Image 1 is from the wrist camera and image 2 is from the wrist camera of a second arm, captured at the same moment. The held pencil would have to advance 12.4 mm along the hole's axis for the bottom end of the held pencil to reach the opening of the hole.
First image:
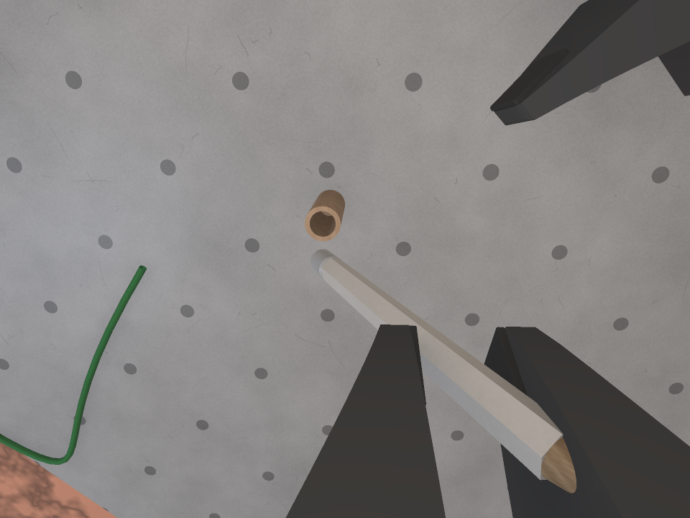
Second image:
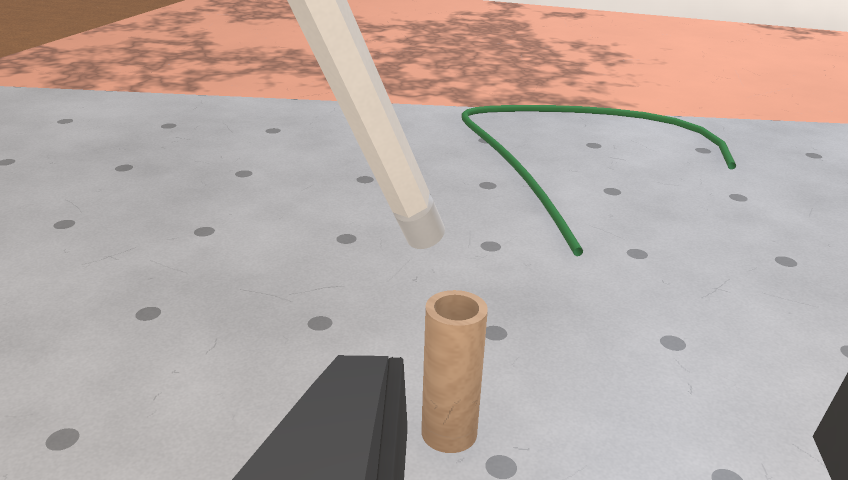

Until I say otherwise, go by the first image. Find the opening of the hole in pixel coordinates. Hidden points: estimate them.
[322, 224]

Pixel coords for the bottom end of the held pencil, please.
[320, 260]

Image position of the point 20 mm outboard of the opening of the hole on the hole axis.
[315, 240]

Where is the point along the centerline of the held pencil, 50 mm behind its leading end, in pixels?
[404, 329]

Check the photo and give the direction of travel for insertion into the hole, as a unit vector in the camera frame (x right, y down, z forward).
[0.05, -0.33, 0.94]

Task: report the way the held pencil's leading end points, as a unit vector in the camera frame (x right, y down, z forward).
[-0.41, -0.29, 0.87]

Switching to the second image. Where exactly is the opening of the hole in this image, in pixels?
[456, 307]

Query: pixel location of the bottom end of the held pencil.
[427, 236]

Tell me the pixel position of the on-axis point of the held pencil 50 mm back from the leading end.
[326, 19]

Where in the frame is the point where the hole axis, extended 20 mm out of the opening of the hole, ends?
[461, 217]

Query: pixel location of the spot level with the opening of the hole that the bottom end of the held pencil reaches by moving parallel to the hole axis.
[425, 289]

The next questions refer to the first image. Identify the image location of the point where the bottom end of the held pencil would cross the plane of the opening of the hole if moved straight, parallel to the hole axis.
[324, 248]

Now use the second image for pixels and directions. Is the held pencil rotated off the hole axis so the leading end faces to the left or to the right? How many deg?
Right, 18 degrees

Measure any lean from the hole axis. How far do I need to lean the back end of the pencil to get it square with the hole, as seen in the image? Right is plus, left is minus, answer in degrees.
18°

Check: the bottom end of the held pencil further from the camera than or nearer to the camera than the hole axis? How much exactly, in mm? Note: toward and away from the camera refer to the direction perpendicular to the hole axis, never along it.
Further, 5.8 mm

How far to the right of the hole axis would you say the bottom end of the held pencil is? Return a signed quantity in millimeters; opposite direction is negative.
-6.4

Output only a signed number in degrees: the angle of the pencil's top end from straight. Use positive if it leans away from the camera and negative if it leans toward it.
-20

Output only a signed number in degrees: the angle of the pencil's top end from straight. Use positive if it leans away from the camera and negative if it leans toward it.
-20

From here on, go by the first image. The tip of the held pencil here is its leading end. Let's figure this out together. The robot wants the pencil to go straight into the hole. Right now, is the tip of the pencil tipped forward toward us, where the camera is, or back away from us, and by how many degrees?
Back away from us, 10 degrees.

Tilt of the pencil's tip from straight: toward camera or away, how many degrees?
Away, 10°
